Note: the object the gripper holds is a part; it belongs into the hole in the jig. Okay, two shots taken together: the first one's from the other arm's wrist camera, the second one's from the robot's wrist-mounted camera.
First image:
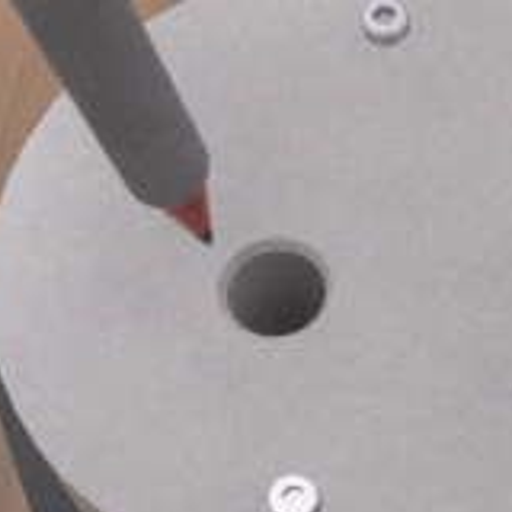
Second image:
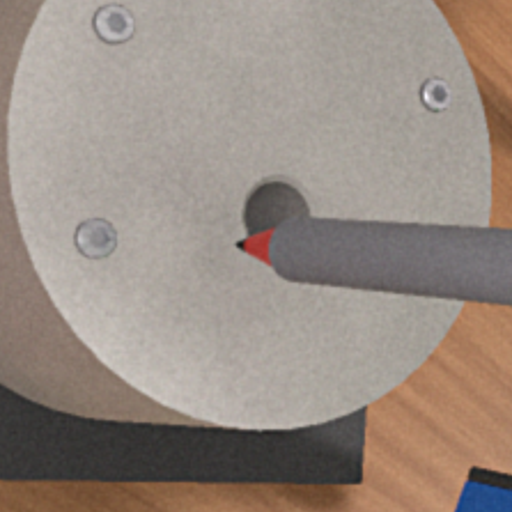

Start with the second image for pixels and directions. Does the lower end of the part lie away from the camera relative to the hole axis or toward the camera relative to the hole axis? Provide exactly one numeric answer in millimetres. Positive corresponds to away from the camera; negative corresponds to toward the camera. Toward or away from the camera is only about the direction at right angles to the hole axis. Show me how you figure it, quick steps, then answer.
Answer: The second image: leading end at [238, 244], hole at [281, 218]
The first image: leading end at [209, 241], hole at [275, 288]
Let g be the gap along the axis, d the offset away from the second image's camera, and s the offset downward in the second image
s ≈ 2.5 mm
In the second image it looks -5.6 mm out along the axis: 0.5 g + 0.87 d - 0.01 s = -5.6
In the first image it looks 5.5 mm out along the axis: 0.59 g - 0.77 d - 0.23 s = 5.5
Solving: g = 1.1 mm, d = -7.0 mm
=> -7.0
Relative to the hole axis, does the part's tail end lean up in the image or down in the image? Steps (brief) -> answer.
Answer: Leading end at [238, 244]
30 mm back along its center line: [392, 257]
If it were straight, that would be at [374, 227]
The difference has a component of 32.1 px down in the image
At about 9.37 px/mm, that's 32.1 / 9.37 = 3.4 mm
Its tail end leans asin(3.4 / 30) = 7° that way, so its leading end points up in the image
=> down
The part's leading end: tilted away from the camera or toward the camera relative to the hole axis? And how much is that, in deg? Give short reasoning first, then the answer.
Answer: Leading end at [238, 244]
30 mm back along its center line: [392, 257]
If it were straight, that would be at [374, 227]
The difference has a component of 15.6 px away from the camera
At about 7.9 px/mm, that's 15.6 / 7.9 = 2.0 mm
Its tail end leans asin(2.0 / 30) = 4° that way, so its leading end points toward the camera
=> toward, 4 degrees
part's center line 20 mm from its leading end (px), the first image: [134, 111]
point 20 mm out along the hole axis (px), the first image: [225, 138]
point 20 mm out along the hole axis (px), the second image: [369, 205]
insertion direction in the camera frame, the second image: [-0.67, 0.05, 0.74]
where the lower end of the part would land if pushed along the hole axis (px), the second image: [233, 245]
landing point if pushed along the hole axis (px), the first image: [212, 249]
